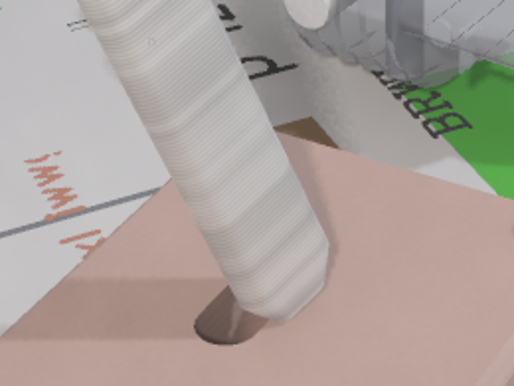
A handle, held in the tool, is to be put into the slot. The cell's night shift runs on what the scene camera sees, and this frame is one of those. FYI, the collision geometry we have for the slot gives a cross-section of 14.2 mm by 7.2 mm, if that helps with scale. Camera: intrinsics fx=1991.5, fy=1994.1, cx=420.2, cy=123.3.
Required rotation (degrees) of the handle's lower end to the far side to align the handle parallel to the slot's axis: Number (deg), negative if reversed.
-1
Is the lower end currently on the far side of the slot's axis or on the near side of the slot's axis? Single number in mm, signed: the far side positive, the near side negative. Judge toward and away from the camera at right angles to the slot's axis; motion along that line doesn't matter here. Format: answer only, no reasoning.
-1
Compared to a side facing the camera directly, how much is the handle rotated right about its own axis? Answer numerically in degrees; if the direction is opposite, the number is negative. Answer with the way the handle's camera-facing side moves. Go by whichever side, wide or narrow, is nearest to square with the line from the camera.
27
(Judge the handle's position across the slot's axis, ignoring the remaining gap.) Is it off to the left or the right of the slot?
right
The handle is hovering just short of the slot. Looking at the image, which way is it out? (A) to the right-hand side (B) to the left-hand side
A
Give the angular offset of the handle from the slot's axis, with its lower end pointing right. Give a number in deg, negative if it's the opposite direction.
19
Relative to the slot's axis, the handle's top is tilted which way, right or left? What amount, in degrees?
19° left
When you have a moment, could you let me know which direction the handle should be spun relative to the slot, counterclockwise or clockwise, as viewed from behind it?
Counterclockwise
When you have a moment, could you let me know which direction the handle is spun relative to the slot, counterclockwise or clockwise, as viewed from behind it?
Clockwise
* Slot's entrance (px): (244, 305)
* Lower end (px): (297, 299)
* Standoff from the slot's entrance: 1 mm
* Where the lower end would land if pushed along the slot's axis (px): (298, 308)
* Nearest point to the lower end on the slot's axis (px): (244, 296)
